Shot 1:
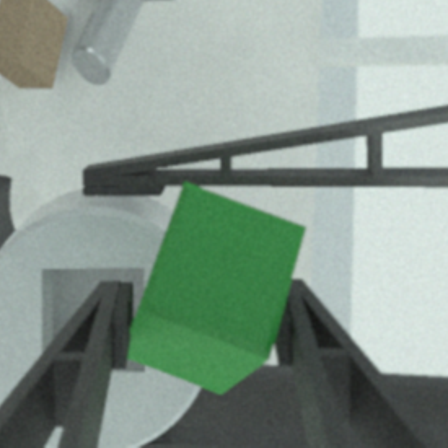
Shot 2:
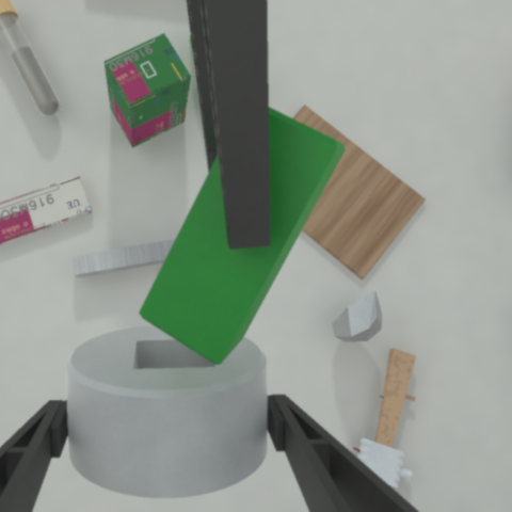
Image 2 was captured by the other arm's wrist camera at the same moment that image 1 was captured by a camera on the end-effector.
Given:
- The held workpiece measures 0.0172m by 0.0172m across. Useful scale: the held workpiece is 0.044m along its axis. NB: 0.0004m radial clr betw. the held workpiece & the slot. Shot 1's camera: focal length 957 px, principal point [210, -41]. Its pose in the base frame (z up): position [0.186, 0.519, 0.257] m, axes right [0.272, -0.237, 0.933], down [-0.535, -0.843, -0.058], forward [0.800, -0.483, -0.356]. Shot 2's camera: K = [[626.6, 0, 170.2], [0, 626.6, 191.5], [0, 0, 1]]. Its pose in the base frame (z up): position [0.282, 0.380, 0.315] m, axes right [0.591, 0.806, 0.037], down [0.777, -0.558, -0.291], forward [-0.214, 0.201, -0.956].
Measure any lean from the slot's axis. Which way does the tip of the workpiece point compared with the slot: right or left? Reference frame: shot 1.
Left
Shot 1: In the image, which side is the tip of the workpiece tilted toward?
Left
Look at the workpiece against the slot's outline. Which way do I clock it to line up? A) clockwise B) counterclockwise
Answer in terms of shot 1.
B
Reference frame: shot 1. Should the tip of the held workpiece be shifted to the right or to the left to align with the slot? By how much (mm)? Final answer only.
15.9 mm left
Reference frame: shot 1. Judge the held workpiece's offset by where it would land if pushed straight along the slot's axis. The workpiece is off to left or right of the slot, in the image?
Right
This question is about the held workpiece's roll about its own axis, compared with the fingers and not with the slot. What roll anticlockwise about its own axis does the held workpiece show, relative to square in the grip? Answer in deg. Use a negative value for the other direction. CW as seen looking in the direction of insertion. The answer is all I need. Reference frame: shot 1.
-19
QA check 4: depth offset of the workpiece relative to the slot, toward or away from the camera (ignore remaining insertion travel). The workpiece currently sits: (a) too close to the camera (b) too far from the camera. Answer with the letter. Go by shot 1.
a
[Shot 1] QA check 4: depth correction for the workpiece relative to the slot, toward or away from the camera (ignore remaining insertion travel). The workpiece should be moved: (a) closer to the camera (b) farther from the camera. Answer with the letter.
b
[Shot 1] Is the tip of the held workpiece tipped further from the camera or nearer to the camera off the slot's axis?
further
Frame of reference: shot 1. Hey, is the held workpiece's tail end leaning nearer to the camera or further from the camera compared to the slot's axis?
nearer
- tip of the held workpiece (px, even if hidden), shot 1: [187, 323]
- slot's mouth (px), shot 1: [93, 320]
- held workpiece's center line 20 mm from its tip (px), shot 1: [202, 300]
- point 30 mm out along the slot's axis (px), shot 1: [70, 387]
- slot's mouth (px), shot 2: [176, 352]
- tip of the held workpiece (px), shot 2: [190, 330]
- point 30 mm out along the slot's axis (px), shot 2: [173, 216]
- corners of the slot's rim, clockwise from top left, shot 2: [136, 340], [214, 338], [221, 366], [133, 369]
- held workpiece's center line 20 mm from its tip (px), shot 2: [238, 239]
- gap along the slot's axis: 10.1 mm
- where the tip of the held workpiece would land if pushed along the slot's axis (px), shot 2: [191, 382]
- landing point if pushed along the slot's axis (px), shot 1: [188, 304]
